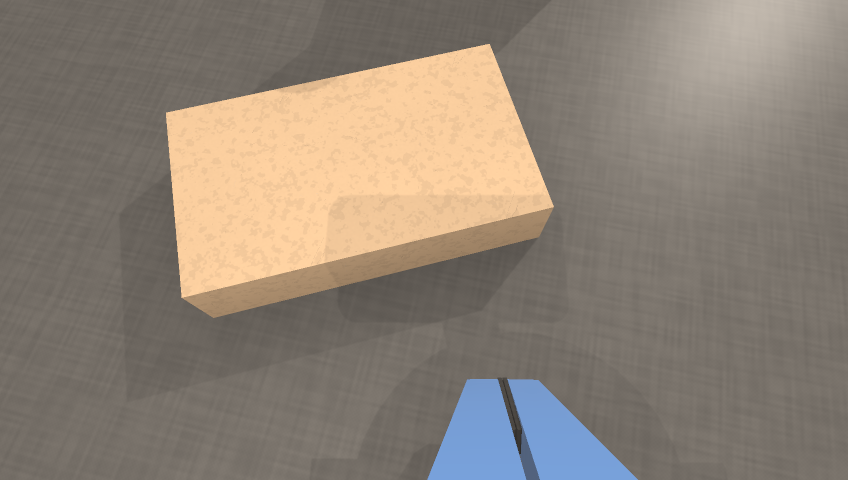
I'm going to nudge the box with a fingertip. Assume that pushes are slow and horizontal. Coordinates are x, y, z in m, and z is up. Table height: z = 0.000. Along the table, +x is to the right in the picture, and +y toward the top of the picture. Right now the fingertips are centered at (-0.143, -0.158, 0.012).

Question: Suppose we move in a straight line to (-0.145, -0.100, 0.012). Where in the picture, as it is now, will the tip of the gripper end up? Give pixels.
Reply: (484, 182)

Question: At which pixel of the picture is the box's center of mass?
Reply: (356, 176)

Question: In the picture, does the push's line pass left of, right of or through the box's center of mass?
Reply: Right of it

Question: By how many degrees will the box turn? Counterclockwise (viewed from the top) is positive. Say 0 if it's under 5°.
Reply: 17
